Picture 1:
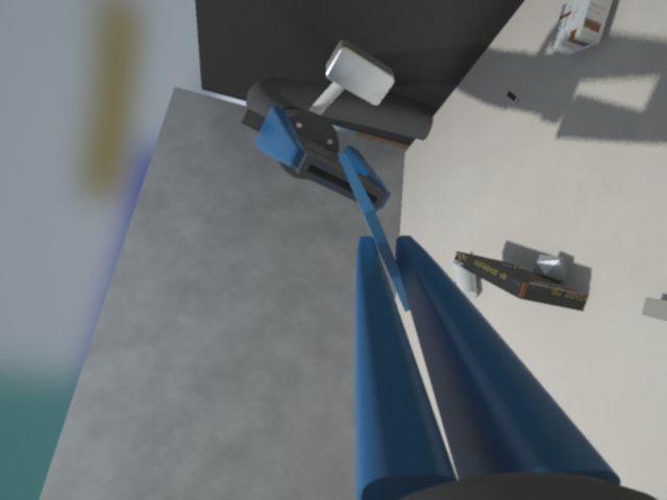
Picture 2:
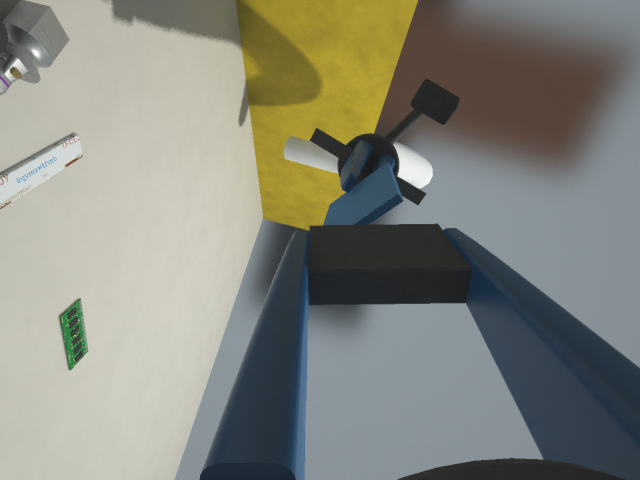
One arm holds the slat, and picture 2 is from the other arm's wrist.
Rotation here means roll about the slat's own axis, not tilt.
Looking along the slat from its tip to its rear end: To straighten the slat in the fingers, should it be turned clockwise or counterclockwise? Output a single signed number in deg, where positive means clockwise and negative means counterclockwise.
-23
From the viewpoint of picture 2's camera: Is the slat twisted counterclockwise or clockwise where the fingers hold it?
clockwise
